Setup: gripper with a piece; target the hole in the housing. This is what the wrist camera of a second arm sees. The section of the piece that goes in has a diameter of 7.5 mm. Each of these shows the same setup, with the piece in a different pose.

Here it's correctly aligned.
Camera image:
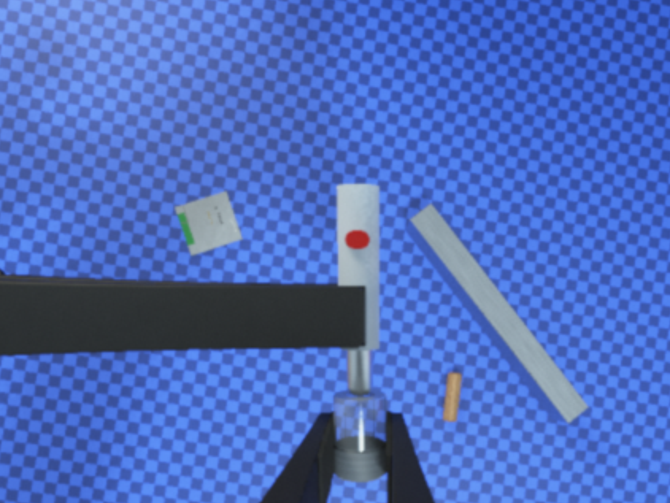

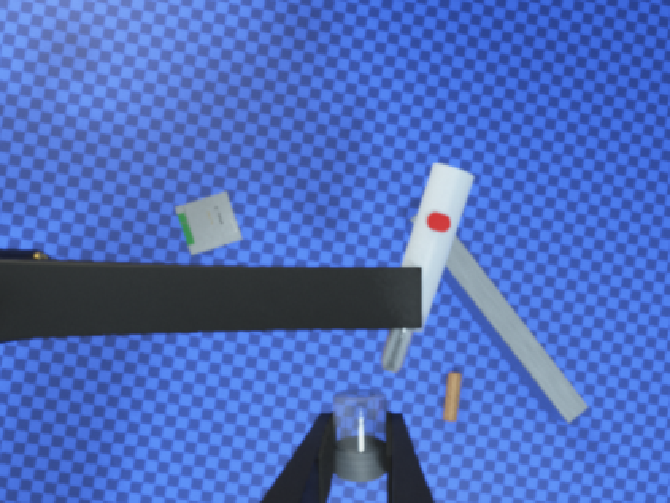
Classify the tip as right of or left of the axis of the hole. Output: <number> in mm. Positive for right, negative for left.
8.5
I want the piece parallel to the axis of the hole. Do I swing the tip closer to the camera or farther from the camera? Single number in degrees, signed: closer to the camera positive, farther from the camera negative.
3
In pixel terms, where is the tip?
(389, 369)
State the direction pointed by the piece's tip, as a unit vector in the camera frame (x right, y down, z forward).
[-0.30, 0.93, 0.20]

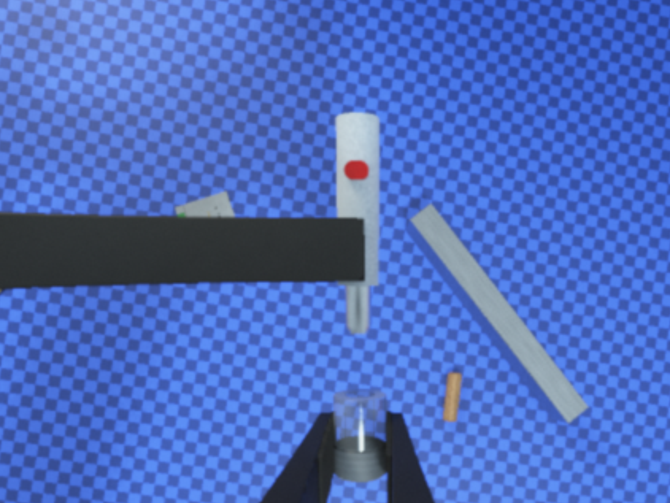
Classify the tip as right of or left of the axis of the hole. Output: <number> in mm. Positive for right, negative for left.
-0.2
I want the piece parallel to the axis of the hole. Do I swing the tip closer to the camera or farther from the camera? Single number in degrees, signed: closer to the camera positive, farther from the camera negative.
0
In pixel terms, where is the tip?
(358, 333)
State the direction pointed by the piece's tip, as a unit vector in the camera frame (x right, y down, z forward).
[0.00, 0.99, 0.16]

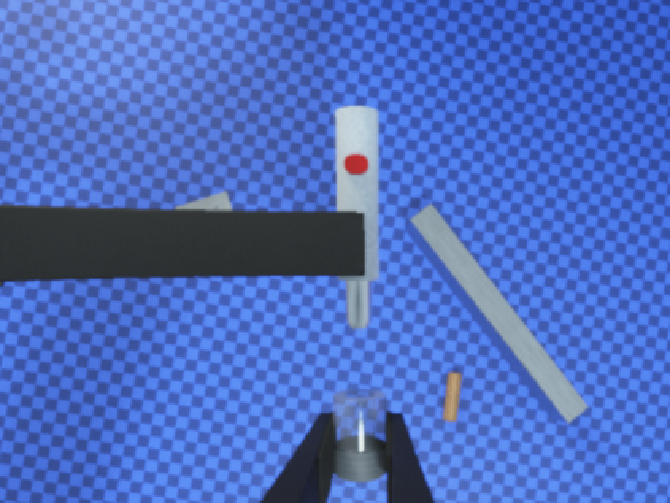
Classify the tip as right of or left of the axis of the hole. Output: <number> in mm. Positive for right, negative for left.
-0.1
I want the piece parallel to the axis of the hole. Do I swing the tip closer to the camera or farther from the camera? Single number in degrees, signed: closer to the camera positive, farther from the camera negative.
0
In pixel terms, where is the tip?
(358, 328)
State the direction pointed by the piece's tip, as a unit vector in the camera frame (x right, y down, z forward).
[0.00, 0.99, 0.17]

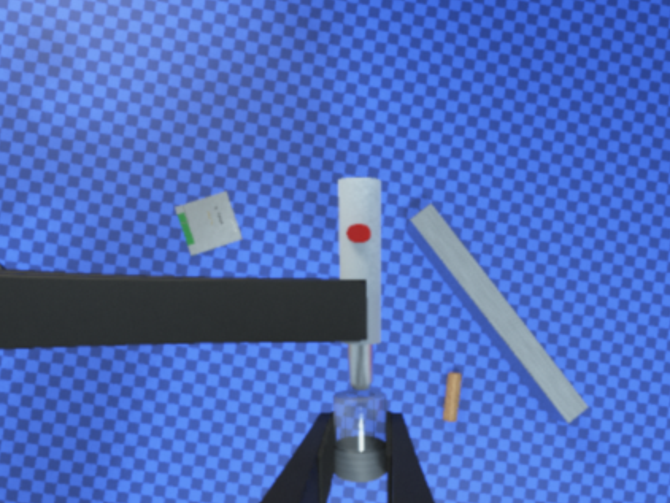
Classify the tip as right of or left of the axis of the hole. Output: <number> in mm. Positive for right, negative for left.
0.4
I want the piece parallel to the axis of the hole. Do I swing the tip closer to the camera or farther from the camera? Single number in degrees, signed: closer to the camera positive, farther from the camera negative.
0
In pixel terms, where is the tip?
(361, 388)
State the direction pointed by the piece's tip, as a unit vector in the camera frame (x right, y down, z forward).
[0.00, 0.99, 0.17]

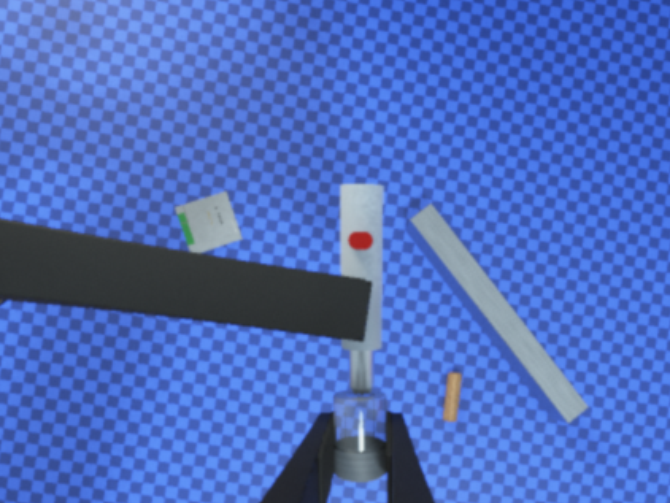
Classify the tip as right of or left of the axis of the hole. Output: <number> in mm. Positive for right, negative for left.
0.5
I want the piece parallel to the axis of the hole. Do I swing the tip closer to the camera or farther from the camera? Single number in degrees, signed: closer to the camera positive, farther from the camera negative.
3
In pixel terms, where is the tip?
(361, 392)
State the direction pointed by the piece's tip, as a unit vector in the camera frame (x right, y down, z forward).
[-0.01, 0.98, 0.22]
